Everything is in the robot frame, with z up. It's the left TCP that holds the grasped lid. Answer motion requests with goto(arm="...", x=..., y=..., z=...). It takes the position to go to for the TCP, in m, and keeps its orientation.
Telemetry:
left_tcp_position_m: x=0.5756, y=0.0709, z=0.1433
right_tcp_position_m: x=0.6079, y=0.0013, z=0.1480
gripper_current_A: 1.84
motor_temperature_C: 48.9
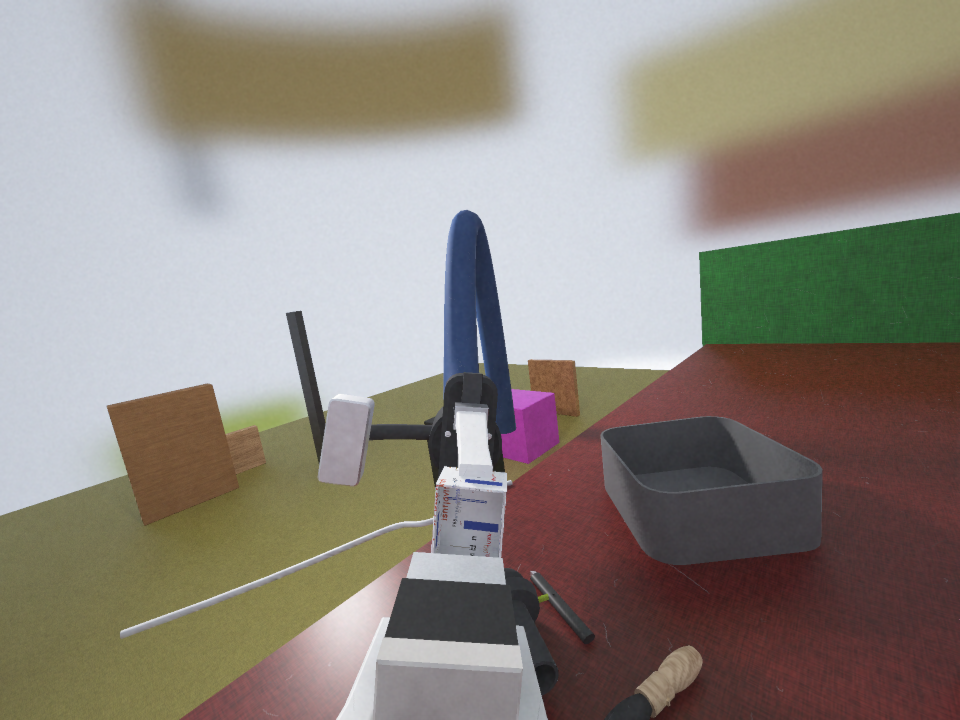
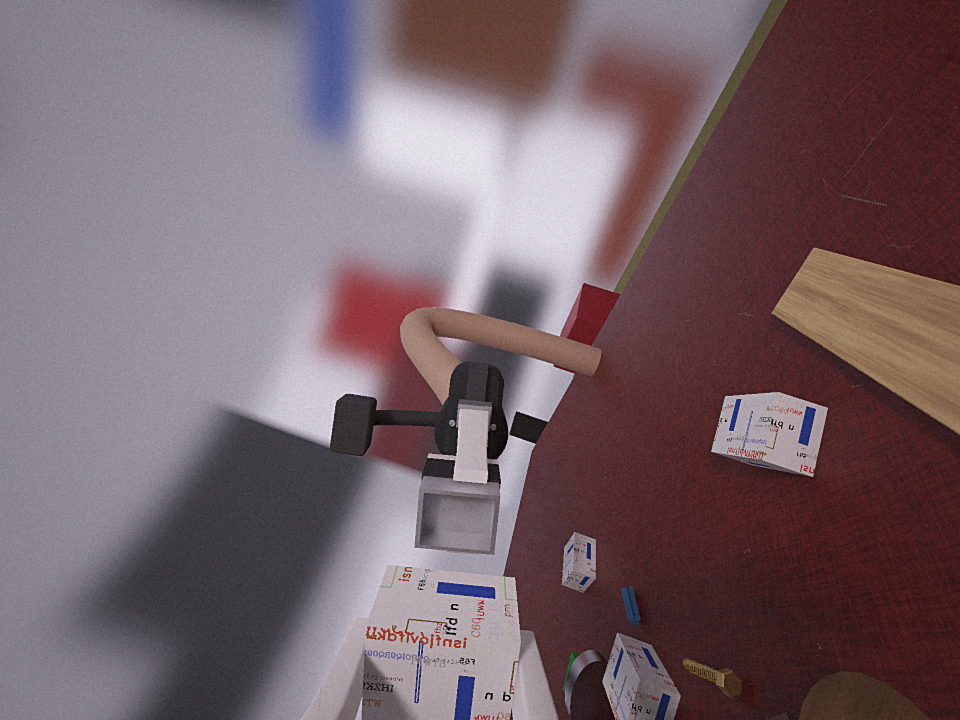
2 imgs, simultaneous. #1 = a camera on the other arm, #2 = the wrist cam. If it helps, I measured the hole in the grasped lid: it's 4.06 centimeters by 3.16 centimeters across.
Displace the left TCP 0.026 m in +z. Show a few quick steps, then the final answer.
Now at x=0.5756, y=0.0709, z=0.1433
Move by x=0.0000, y=0.0000, z=0.0260
x: 0.5756 + 0.0000 = 0.5756
y: 0.0709 + 0.0000 = 0.0709
z: 0.1433 + 0.0260 = 0.1693
=> goto(arm="left", x=0.5756, y=0.0709, z=0.1693)
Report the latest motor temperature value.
48.9 C
